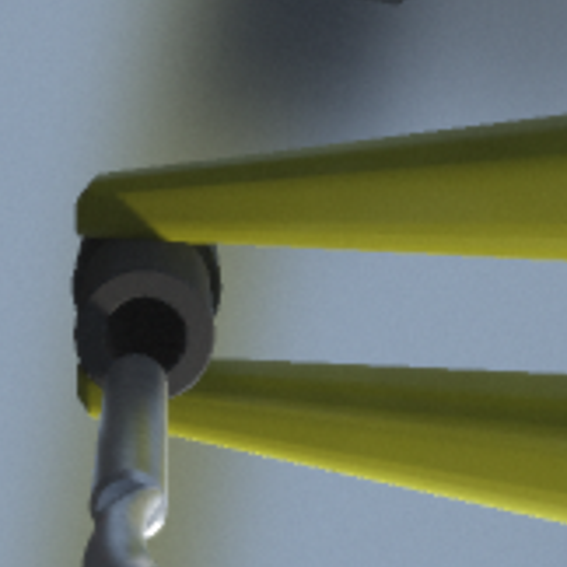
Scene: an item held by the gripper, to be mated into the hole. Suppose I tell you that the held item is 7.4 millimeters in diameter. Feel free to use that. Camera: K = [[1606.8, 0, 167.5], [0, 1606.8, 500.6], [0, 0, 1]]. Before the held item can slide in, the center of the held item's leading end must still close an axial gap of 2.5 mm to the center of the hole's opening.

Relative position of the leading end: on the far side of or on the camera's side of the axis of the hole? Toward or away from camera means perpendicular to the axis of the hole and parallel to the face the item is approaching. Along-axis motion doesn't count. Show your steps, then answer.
Leading end at (135, 382), hole at (144, 337)
Gap along the axis ≈ 2.5 mm
Pushed straight in, it lands at (136, 376)
Its miss has a component of 39.8 px away from the camera
Scale that way ≈ 8.18 px/mm
Offset = 39.8 / 8.18 = 4.9 mm
Answer: far side
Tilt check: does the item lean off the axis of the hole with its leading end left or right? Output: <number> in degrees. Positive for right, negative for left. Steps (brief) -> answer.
Leading end at (135, 382)
50 mm back along its center line: (125, 552)
If it were straight, that would be at (125, 551)
The difference has a component of 0.3 px left
At about 11.37 px/mm, that's 0.3 / 11.37 = 0.0 mm
Its back end leans asin(0.0 / 50) = 0° that way
Answer: 0
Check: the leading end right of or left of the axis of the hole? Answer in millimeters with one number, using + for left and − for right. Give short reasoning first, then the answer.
Leading end at (135, 382), hole at (144, 337)
Gap along the axis ≈ 2.5 mm
Pushed straight in, it lands at (136, 376)
Its miss has a component of 6.0 px left
Scale that way ≈ 8.49 px/mm
Offset = 6.0 / 8.49 = 0.7 mm
Answer: 0.7
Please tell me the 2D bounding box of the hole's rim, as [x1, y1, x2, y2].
[103, 297, 184, 375]
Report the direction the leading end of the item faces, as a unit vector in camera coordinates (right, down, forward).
[0.00, -0.37, 0.93]
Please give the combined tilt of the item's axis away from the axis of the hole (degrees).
0
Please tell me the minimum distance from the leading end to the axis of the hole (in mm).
4.9
